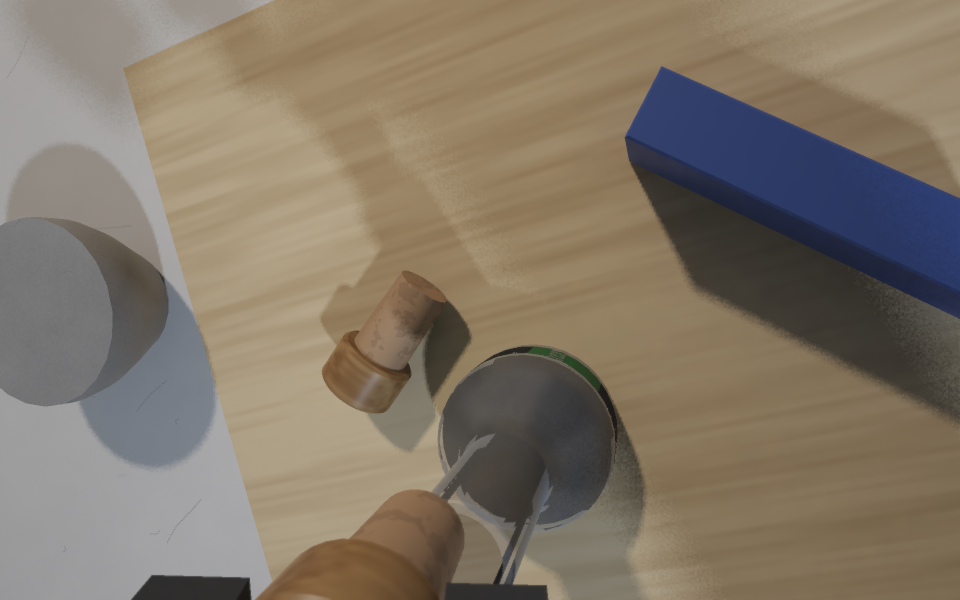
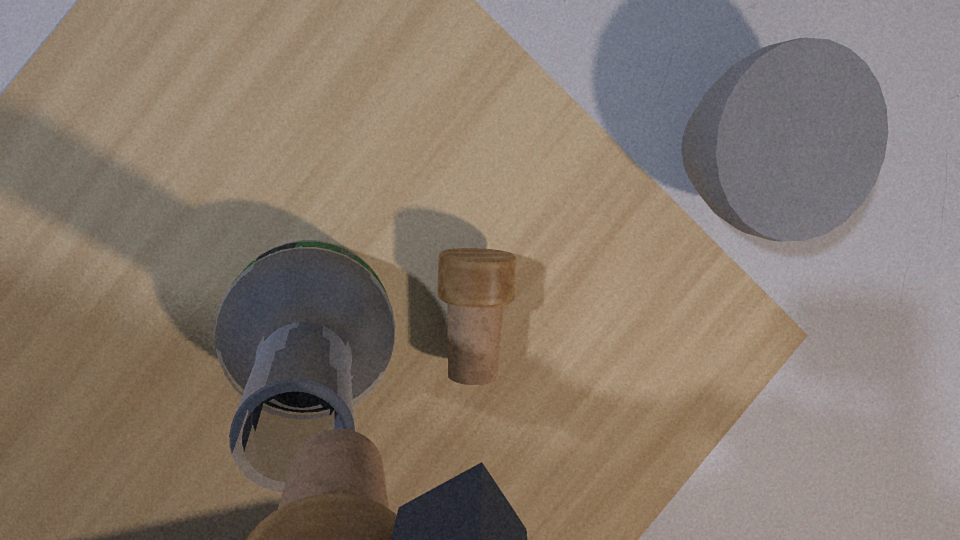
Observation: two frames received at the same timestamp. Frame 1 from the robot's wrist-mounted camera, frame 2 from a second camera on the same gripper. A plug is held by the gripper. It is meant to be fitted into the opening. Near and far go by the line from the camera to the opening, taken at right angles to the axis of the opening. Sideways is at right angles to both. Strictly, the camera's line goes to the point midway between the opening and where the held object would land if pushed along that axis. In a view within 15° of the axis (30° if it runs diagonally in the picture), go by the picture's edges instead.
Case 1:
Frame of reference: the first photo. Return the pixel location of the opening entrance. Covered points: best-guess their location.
(454, 560)

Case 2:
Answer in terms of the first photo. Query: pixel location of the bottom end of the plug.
(418, 534)

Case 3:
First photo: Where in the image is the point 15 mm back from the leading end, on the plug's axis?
(388, 582)

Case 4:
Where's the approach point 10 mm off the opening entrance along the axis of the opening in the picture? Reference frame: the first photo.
(436, 590)

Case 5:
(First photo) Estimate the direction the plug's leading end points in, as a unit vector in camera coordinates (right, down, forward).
[0.20, -0.10, 0.98]

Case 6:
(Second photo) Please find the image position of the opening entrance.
(293, 437)

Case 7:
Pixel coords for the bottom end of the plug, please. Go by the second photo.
(337, 470)

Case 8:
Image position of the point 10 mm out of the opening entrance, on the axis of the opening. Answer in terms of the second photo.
(289, 464)

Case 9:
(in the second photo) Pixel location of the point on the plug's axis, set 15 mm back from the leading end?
(333, 523)

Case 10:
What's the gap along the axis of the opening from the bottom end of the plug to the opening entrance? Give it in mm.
6.7 mm

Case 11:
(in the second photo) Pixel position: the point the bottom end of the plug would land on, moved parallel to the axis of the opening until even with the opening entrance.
(337, 453)

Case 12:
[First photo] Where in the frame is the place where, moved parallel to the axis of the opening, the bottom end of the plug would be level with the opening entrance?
(431, 518)

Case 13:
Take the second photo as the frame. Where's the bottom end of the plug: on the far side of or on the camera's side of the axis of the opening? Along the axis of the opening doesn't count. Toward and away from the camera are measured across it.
far side

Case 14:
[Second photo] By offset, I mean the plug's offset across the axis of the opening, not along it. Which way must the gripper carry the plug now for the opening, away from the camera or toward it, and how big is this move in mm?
Toward the camera, 3.1 mm.

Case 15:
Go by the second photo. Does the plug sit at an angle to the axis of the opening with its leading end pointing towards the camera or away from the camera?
towards

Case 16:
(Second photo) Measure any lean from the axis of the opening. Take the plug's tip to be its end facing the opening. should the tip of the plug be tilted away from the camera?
yes

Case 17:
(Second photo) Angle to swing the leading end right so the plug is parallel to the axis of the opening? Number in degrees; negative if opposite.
-2
